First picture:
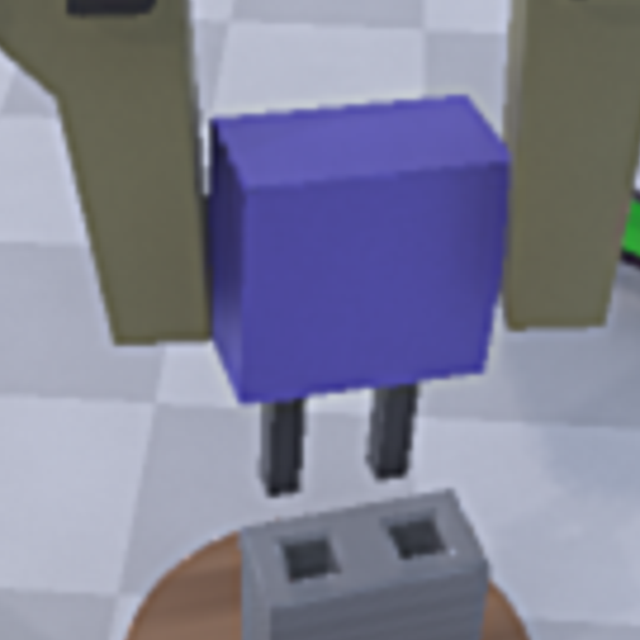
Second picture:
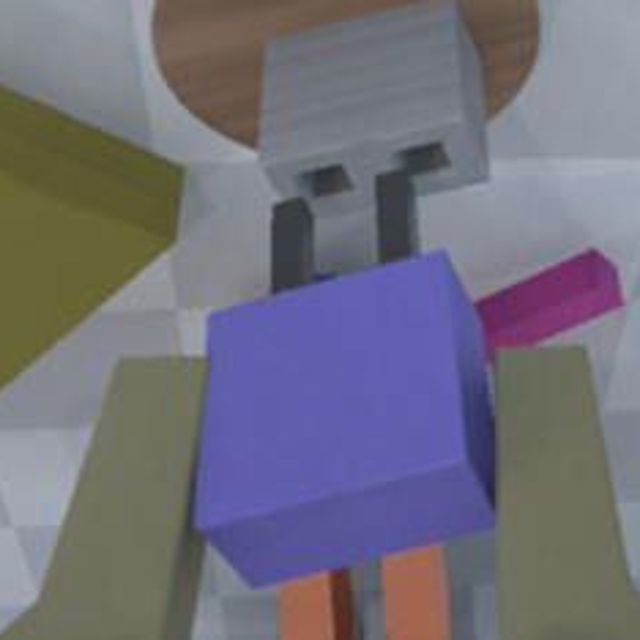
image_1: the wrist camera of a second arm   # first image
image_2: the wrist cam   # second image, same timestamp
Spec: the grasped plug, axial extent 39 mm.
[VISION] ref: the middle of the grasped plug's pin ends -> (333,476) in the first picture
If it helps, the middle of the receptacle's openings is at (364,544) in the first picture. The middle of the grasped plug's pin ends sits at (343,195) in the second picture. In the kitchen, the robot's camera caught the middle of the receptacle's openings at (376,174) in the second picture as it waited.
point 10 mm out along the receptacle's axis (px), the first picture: (368,476)

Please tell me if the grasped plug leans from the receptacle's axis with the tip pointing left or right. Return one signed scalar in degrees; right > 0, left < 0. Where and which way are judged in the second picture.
-2

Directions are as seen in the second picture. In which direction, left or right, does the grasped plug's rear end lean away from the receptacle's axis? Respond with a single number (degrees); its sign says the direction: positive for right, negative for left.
2
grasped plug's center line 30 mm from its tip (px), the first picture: (355,228)

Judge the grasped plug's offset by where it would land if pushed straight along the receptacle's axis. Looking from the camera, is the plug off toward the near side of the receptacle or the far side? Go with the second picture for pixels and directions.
Near side

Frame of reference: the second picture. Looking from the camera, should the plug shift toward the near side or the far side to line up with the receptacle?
Far side

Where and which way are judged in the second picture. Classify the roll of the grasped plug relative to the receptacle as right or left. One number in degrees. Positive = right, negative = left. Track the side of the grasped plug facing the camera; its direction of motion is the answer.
-1
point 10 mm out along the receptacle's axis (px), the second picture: (376,245)

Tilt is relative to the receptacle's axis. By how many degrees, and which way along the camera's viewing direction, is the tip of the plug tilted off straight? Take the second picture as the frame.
3° away from the camera

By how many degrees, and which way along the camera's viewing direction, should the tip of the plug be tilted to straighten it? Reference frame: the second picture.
3° toward the camera

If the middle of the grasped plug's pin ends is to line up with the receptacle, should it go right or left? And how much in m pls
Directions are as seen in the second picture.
right, 0.004 m

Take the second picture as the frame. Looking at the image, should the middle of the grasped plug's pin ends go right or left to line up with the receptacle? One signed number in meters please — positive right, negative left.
0.004
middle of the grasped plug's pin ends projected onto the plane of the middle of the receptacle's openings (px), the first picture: (331,516)
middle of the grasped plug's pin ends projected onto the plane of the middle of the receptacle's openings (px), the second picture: (344,153)
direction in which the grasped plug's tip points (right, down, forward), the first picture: [-0.05, 0.71, 0.71]
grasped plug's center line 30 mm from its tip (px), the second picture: (351,437)

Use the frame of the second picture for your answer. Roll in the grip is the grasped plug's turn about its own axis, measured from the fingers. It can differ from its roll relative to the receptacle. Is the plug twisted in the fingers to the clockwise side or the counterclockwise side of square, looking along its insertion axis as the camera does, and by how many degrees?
the counterclockwise side, 15 degrees
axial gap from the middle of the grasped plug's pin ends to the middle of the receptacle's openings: 0.006 m
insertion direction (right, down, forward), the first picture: [-0.01, 0.66, 0.75]
